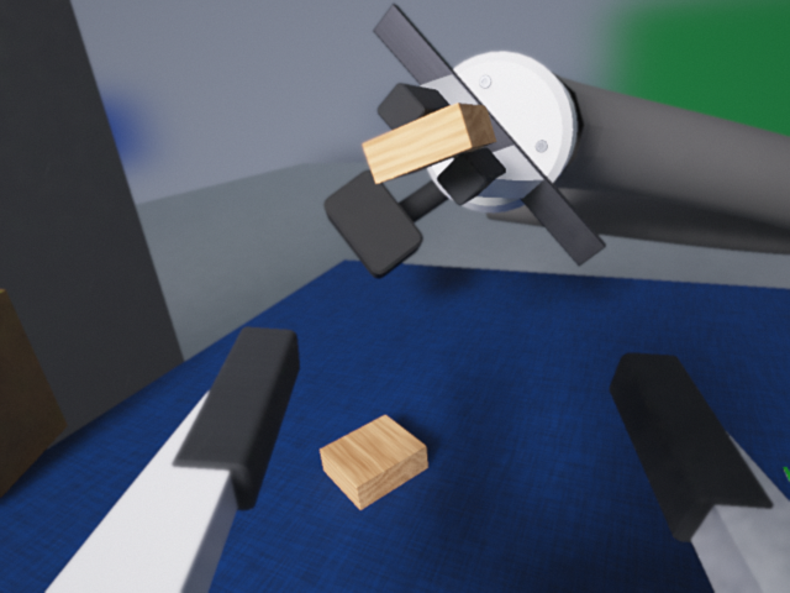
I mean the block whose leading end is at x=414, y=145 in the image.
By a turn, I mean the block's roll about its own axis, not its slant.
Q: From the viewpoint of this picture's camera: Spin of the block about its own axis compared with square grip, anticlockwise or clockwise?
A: Clockwise
